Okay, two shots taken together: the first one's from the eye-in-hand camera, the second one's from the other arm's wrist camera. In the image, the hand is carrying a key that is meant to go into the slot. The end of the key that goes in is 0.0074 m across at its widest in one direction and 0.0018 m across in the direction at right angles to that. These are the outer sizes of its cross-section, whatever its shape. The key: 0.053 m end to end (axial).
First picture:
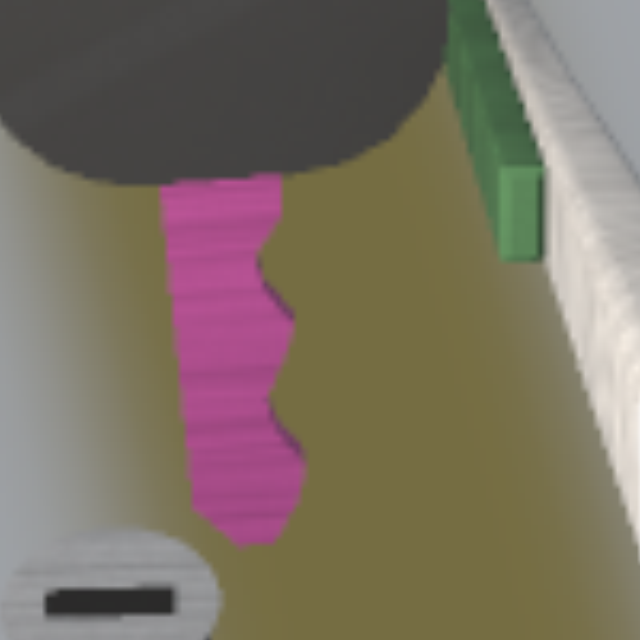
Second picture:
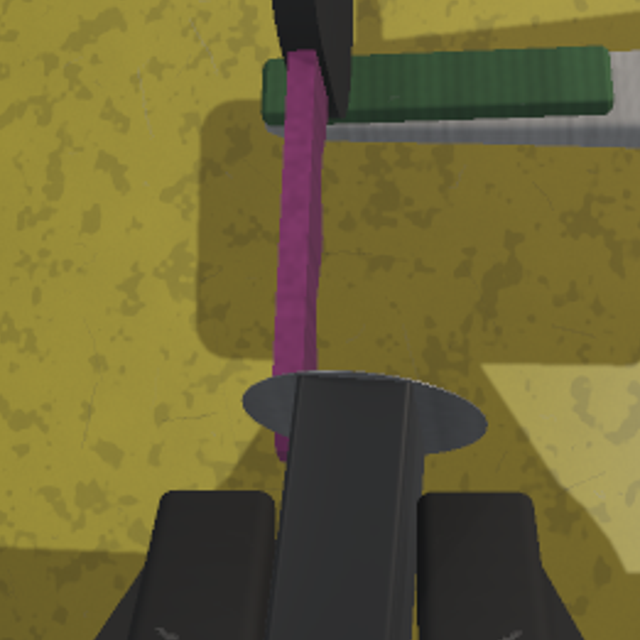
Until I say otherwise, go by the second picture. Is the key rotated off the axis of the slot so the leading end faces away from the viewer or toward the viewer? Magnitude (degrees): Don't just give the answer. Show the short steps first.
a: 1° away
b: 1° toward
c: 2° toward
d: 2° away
Leading end at (293, 456)
30 mm back along its center line: (311, 23)
If it were straight, that would be at (344, 33)
The difference has a component of 7.2 px toward the viewer
At about 7.55 px/mm, that's 7.2 / 7.55 = 1.0 mm
Its rear end leans asin(1.0 / 30) = 2° that way, so its leading end points away from the viewer
Final answer: d
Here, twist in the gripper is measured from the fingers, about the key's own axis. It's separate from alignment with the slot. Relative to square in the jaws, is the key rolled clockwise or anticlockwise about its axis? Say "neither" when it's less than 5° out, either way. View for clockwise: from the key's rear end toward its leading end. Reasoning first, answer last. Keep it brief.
Across its leading end, its midline runs from (278, 456) to (308, 456)
Square in the fingers, that would run from (278, 456) to (308, 456)
So it's rolled about 0°
Final answer: neither
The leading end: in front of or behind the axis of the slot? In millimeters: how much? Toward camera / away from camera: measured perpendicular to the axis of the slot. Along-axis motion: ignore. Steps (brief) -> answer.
The second picture: leading end at (293, 456), slot at (364, 416)
The first picture: leading end at (256, 535), slot at (110, 602)
Let g be the gap along the axis, d the offset away from the second picture's camera, and s the offset to the right in the second picture
s ≈ -3.8 mm
In the second picture it looks -2.8 mm out along the axis: 0.95 g - 0.31 d - 0.01 s = -2.8
In the first picture it looks 9.4 mm across the axis (right is positive): 1.0 d + 0.08 s = 9.4
Solving: g = 0.2 mm, d = 9.7 mm
Final answer: 9.7 mm behind
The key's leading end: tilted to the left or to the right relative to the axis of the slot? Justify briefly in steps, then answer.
Leading end at (293, 456)
30 mm back along its center line: (311, 23)
If it were straight, that would be at (344, 33)
The difference has a component of 34.3 px to the left
At about 14.18 px/mm, that's 34.3 / 14.18 = 2.4 mm
Its rear end leans asin(2.4 / 30) = 5° that way, so its leading end points to the right
Final answer: right
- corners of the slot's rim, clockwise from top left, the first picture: (45, 590), (176, 585), (176, 614), (43, 619)
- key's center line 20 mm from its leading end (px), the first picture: (229, 254)
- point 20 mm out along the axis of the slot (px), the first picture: (90, 329)
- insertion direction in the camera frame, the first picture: [0.05, 0.92, 0.39]
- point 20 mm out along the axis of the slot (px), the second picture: (395, 97)
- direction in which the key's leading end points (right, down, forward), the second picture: [-0.02, 0.84, -0.53]
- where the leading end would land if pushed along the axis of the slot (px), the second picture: (292, 461)
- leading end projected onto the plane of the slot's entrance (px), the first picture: (256, 539)
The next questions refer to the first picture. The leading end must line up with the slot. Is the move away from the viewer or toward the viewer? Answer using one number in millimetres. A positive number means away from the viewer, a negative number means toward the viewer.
-4.9
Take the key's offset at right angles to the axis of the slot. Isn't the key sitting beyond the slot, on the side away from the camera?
Yes
